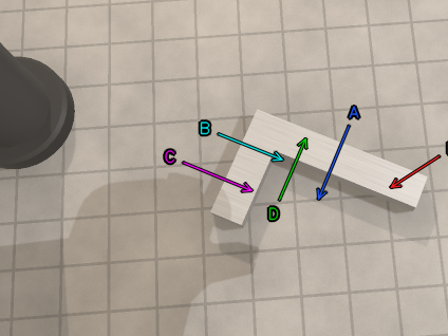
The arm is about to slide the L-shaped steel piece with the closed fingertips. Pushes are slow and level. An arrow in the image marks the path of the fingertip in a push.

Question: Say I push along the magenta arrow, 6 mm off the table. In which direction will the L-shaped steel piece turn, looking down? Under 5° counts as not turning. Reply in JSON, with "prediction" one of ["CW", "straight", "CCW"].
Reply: {"prediction": "CCW"}

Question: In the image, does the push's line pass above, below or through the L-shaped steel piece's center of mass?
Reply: Below it

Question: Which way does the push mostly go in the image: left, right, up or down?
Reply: right
